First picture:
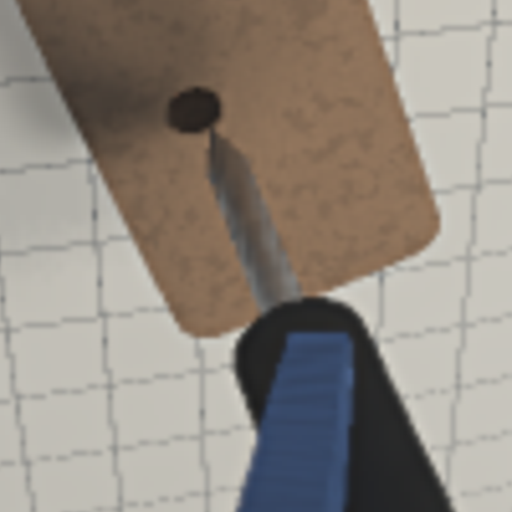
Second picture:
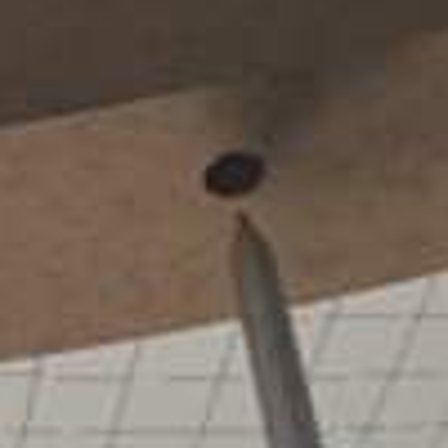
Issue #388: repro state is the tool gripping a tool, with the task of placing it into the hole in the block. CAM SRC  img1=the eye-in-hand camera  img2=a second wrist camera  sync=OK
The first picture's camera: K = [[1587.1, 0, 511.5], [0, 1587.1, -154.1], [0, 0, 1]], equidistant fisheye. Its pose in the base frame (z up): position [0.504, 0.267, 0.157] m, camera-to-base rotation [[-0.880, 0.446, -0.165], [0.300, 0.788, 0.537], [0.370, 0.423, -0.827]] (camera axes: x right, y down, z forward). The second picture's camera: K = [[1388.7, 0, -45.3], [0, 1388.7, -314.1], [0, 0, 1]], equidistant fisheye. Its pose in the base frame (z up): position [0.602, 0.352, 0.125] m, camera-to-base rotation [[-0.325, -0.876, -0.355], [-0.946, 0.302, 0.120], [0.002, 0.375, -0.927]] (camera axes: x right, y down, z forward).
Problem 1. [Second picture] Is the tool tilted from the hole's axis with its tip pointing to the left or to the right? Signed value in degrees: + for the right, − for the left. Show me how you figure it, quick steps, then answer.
Tip at (240, 212)
20 mm back along its center line: (282, 392)
If it were straight, that would be at (282, 392)
The difference has a component of 0.0 px to the left
At about 13.65 px/mm, that's 0.0 / 13.65 = 0.0 mm
Its back end leans asin(0.0 / 20) = 0° that way
=> 0
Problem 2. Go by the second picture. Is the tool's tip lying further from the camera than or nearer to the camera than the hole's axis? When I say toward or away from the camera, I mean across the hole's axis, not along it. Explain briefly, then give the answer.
The second picture: tip at (240, 212), hole at (234, 177)
The first picture: tip at (213, 131), hole at (195, 113)
Let g be the gap along the axis, d the offset away from the second picture's camera, and s the offset to the right in the second picture
s ≈ -0.3 mm
In the second picture it looks 3.0 mm out along the axis: 0.69 g + 0.72 d = 3.0
In the first picture it looks 1.0 mm across the axis (right is positive): 0.99 d - 0.11 s = 1.0
Solving: g = 3.3 mm, d = 1.0 mm
=> Further
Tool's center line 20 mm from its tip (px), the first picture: (267, 269)
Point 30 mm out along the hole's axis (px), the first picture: (276, 325)
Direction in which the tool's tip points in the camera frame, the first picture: [-0.37, -0.42, 0.83]
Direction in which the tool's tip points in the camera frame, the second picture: [0.00, -0.37, 0.93]
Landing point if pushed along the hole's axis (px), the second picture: (233, 185)
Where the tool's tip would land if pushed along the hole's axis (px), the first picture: (205, 110)
